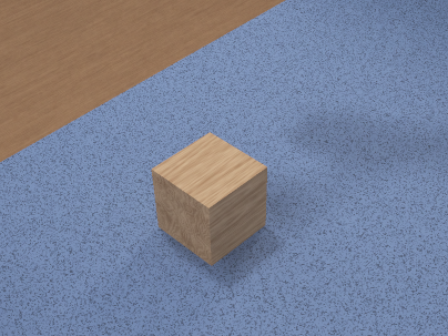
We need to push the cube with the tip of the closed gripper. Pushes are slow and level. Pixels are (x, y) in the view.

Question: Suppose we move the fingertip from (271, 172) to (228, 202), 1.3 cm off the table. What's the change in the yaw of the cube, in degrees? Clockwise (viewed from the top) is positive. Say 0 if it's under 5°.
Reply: 0

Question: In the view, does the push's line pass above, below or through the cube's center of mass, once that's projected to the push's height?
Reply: Through it

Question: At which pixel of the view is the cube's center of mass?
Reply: (210, 198)

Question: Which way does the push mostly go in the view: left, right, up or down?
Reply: left
